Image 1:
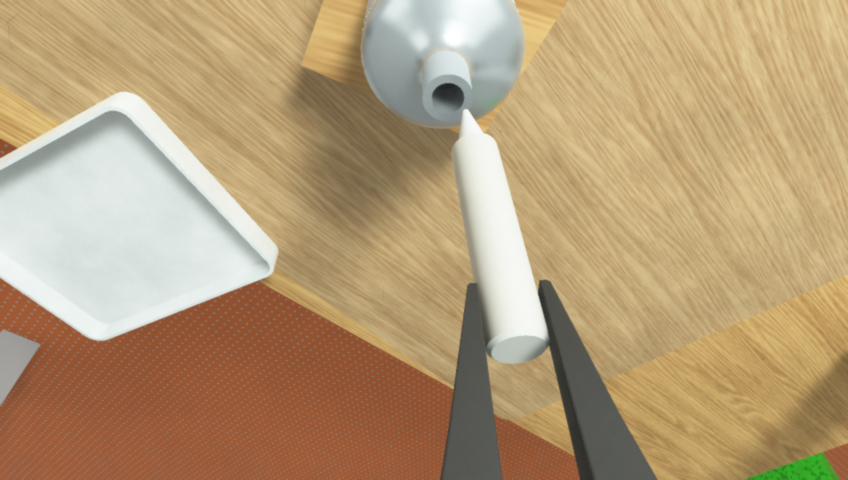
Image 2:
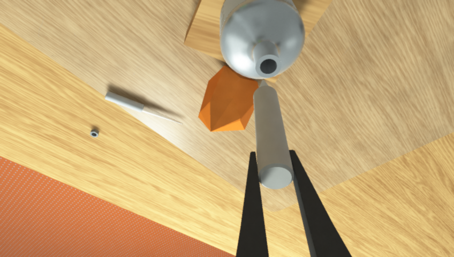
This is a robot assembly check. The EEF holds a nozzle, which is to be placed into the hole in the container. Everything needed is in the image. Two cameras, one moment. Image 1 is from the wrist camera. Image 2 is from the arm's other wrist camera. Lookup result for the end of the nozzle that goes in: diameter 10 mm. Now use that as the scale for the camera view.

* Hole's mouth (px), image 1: (447, 98)
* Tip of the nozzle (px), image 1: (465, 111)
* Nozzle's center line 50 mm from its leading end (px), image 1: (490, 225)
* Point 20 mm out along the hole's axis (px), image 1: (451, 127)
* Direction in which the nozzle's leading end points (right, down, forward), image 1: [-0.08, -0.74, 0.67]
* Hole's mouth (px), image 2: (268, 66)
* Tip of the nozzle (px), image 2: (263, 81)
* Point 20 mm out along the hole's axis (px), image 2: (272, 82)
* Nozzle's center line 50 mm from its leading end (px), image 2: (269, 125)
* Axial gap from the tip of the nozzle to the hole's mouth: 14.4 mm
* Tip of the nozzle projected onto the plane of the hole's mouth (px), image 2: (260, 69)
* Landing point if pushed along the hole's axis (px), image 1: (462, 91)

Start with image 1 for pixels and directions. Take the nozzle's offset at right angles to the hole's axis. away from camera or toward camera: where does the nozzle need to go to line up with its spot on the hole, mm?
away from camera, 1.6 mm

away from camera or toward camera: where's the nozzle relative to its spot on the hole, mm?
toward camera, 1.6 mm

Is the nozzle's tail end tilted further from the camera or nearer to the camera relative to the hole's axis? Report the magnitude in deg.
Further, 8 deg

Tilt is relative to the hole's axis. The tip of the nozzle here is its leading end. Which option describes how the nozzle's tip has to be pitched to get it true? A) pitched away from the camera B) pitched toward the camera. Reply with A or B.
A

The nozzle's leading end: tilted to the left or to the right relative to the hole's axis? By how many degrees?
Left, 2 deg

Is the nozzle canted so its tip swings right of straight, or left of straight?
Left
